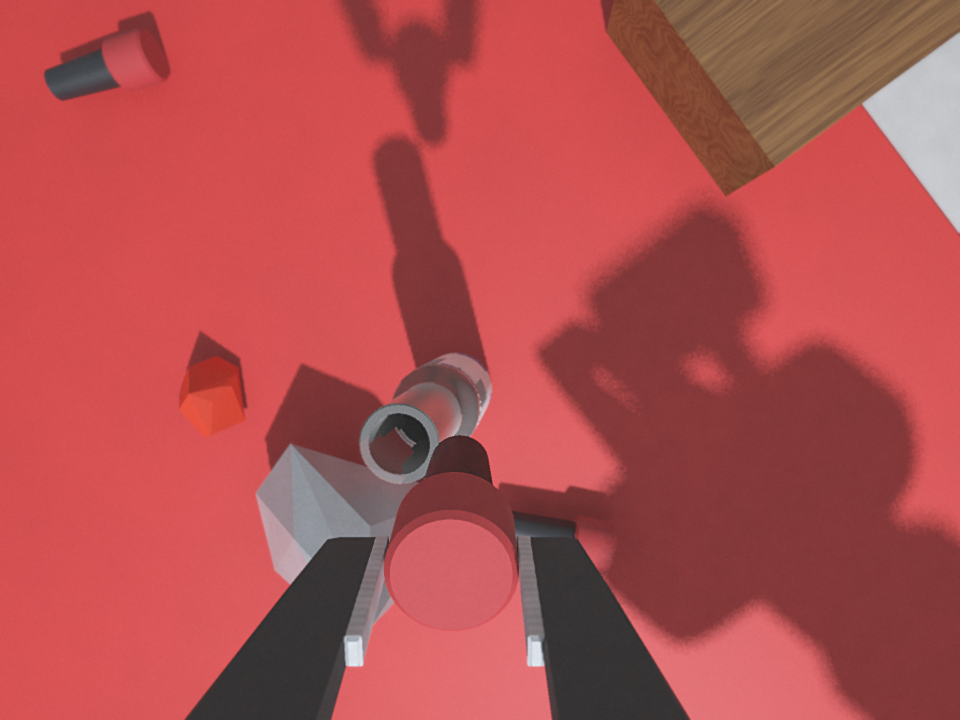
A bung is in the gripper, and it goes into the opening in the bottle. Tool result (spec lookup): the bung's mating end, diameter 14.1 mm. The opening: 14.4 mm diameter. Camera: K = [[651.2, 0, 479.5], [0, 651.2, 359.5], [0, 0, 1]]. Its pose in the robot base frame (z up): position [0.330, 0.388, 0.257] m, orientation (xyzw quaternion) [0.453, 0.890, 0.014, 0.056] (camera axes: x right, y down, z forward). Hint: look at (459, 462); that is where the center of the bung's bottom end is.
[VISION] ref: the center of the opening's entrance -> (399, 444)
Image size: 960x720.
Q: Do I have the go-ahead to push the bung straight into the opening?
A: No. Swing the bung's rear end 5° to the left and 9° toward the top of the picture, pivoting on its tip. Move the bung 15.8 mm to the left and 0.7 mm toward the top of the picture. Then push it straight in.
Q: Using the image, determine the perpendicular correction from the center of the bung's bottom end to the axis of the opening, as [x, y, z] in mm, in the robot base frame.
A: [8.7, -13.2, 0.0]
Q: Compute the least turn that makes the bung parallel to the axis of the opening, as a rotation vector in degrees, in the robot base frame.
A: [9, -5, 0]
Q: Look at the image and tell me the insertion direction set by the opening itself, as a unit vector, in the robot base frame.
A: [0.00, 0.00, -1.00]
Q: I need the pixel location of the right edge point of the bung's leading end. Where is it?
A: (488, 462)
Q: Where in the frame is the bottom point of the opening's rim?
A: (399, 474)
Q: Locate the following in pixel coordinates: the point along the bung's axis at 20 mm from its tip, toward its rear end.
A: (456, 506)
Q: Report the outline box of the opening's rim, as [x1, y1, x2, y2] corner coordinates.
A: [368, 413, 430, 474]
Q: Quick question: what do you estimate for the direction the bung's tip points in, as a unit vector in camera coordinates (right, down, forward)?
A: [0.00, -0.23, 0.97]
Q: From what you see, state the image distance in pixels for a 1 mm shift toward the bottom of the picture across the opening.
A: 4.3
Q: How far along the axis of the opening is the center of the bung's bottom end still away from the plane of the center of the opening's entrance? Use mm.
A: 14.1 mm
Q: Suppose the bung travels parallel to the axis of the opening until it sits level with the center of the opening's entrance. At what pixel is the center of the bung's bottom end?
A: (467, 448)
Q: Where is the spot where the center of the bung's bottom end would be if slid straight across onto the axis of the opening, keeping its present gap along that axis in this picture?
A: (385, 457)
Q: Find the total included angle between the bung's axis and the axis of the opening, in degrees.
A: 10°
